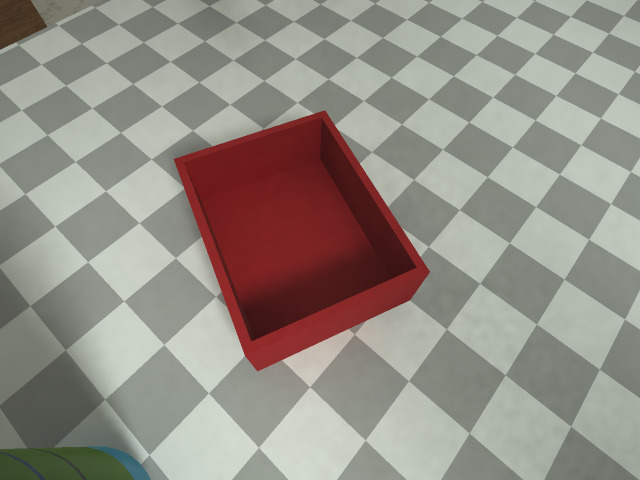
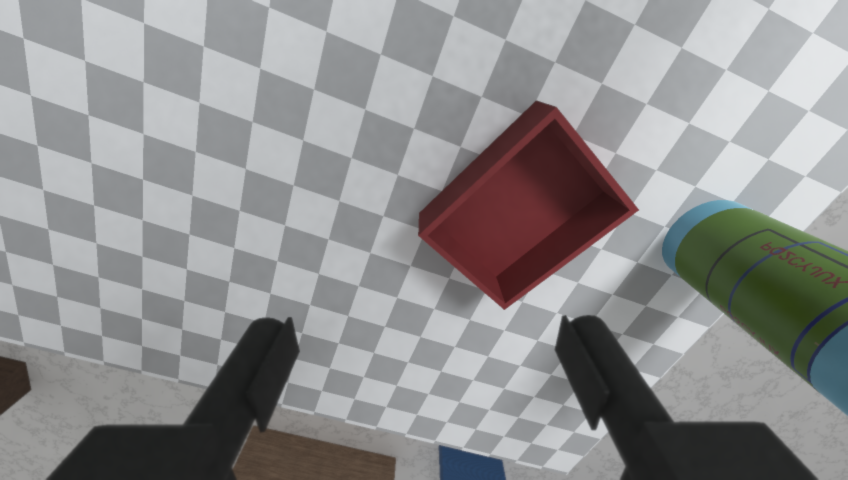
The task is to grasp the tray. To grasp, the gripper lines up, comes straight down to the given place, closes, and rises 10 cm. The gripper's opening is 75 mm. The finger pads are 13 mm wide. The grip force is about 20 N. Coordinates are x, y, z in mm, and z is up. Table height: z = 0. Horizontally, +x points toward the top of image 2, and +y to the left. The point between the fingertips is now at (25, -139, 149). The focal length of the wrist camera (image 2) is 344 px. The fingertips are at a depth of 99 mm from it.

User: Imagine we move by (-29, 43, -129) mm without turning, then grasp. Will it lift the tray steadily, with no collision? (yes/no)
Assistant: no

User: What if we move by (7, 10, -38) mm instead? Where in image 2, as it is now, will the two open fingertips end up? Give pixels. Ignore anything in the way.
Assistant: (301, 249) and (500, 247)

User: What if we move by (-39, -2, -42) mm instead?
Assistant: (347, 335) and (515, 334)

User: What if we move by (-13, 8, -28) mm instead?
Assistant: (304, 307) and (503, 305)

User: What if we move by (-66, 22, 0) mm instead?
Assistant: (267, 469) and (467, 468)

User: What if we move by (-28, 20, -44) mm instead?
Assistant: (296, 313) and (466, 312)

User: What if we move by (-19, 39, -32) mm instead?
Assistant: (231, 313) and (421, 312)

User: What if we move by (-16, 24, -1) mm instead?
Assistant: (229, 373) and (470, 371)
